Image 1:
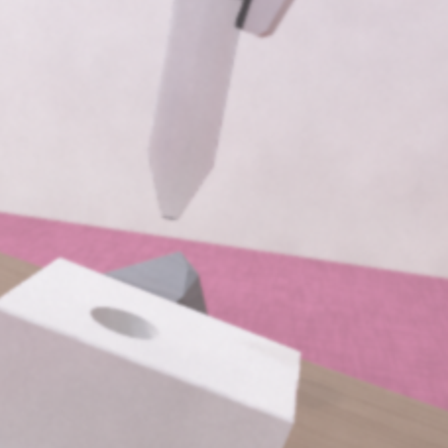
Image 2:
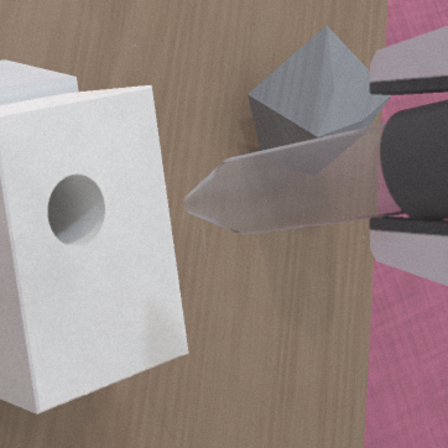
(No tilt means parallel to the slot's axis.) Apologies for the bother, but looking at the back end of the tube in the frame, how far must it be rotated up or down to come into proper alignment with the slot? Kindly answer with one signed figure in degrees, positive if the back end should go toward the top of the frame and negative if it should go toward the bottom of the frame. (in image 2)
-9.7°
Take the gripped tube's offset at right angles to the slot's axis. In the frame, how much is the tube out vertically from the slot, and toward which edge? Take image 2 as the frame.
2 mm, toward the top edge
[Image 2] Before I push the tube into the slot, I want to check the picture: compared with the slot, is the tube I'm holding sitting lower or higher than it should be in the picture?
higher
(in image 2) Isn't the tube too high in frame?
Yes
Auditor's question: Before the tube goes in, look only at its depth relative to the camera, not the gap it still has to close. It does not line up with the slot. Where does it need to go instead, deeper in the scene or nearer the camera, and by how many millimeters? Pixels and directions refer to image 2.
Nearer the camera, 8 mm
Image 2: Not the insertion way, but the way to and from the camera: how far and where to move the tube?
8 mm closer to the camera
